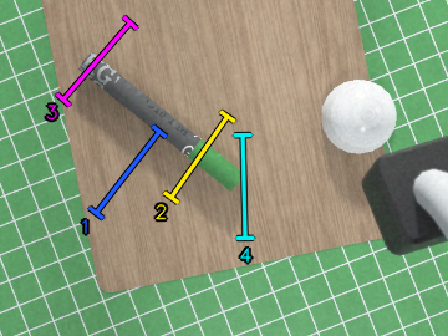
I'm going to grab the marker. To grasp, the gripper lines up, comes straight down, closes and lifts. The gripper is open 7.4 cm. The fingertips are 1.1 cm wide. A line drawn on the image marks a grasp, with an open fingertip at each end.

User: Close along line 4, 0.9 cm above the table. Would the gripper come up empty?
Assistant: Yes.
